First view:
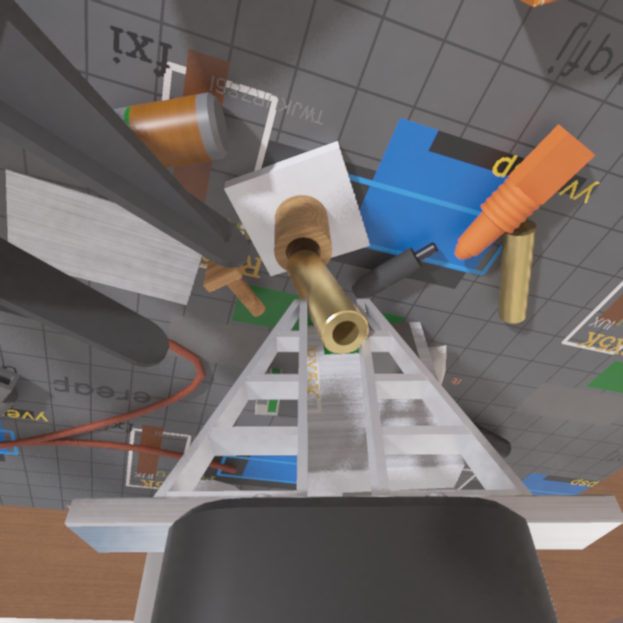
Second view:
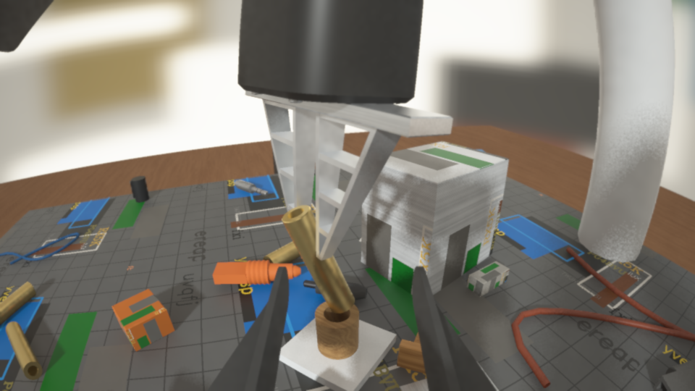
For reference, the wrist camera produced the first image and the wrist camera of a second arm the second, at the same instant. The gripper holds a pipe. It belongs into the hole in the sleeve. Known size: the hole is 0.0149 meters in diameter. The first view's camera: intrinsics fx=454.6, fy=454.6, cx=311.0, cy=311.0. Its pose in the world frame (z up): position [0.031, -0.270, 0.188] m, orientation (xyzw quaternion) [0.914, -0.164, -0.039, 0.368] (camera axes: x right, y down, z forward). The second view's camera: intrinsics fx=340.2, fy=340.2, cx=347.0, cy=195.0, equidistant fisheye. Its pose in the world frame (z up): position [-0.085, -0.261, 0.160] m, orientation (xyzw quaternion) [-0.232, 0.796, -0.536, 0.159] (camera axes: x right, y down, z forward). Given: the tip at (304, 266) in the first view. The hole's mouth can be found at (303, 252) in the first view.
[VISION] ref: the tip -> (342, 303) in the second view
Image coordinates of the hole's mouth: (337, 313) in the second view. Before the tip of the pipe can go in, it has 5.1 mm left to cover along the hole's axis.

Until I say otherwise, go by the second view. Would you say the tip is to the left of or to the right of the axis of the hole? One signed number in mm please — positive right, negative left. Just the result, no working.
+3.0
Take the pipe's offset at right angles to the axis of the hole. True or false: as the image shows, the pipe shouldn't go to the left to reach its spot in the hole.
False
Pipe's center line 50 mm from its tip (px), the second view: (304, 231)
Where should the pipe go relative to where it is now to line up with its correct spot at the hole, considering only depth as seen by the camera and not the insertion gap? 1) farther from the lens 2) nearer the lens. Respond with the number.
2
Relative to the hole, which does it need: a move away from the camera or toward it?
toward
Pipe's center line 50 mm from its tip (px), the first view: (336, 318)
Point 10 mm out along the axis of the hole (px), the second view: (336, 299)
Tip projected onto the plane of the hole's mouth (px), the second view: (342, 310)
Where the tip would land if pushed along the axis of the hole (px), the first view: (303, 259)
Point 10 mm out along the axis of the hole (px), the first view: (304, 266)
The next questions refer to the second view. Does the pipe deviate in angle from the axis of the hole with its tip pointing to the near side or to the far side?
Far side
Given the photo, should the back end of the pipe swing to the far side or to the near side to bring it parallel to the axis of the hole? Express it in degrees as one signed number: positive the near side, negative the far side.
-2.4
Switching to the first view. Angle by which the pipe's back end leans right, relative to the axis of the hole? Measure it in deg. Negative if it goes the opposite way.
+10.6
